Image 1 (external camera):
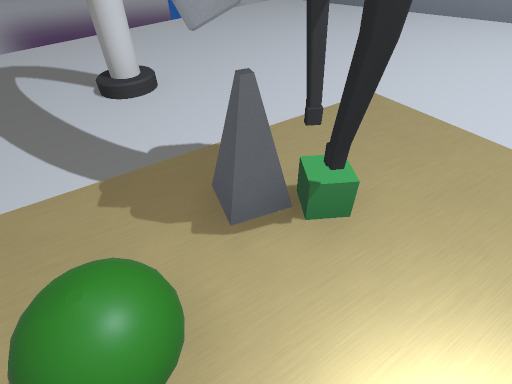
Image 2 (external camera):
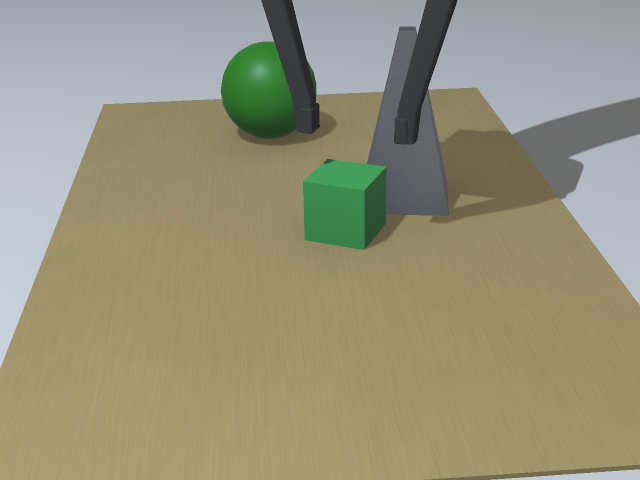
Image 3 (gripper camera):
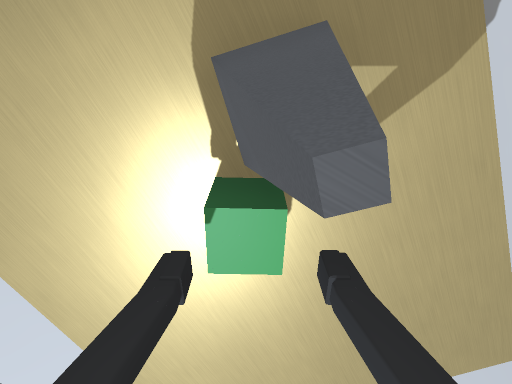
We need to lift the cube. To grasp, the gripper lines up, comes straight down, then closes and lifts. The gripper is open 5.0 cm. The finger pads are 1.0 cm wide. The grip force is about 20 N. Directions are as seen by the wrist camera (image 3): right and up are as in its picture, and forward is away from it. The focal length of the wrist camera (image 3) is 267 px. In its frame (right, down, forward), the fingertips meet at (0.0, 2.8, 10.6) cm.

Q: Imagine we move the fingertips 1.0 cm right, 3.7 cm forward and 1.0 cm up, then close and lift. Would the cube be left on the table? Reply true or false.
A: true

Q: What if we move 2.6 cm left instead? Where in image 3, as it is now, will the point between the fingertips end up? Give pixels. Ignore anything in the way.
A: (188, 262)

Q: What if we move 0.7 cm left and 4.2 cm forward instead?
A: (242, 243)
